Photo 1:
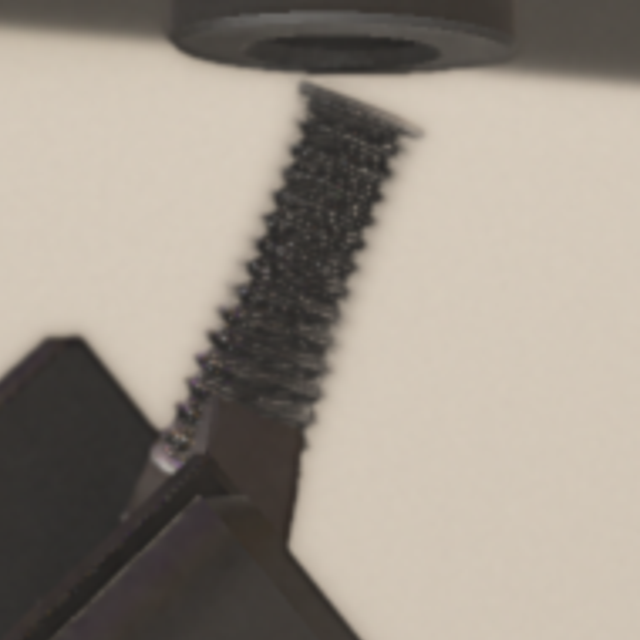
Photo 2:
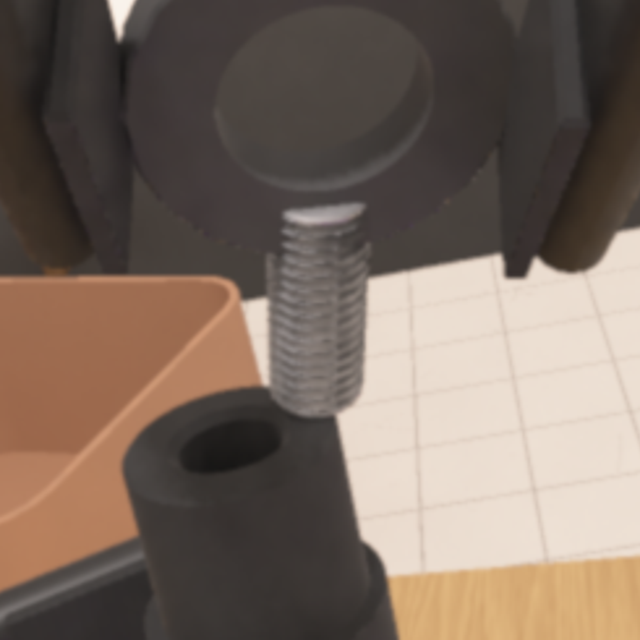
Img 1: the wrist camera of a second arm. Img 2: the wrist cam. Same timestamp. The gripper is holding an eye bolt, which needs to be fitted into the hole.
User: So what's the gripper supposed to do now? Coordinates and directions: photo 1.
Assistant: Swing the eye bolt's back end 20° right and 4° towards the camera, pivoting on its tip. Shift the eye bolt 1.1 mm left and 8.2 mm towards the camera. Then push it straight in.
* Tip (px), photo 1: (363, 104)
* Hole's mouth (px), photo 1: (342, 52)
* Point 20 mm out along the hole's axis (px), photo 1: (335, 489)
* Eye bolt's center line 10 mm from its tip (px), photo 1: (294, 286)
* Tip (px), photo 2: (316, 384)
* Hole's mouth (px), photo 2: (229, 438)
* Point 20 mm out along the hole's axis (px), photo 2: (174, 206)
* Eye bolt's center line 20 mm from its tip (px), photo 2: (318, 190)
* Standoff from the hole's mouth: 1.4 mm
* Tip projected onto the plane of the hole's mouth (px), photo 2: (319, 399)
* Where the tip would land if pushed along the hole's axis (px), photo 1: (363, 77)
